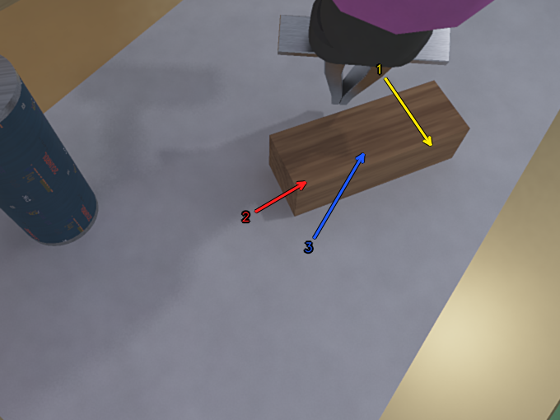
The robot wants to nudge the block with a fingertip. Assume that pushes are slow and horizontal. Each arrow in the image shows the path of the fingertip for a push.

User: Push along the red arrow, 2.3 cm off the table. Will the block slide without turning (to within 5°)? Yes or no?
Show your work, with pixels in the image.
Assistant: The push goes from (256, 211) to (304, 182).
In the image, it goes mostly right.
The center of mass is at (365, 147).
The push's line passes through the center of mass.
Pushing right, through the center of mass, slides it with almost no turn.
Answer: Yes
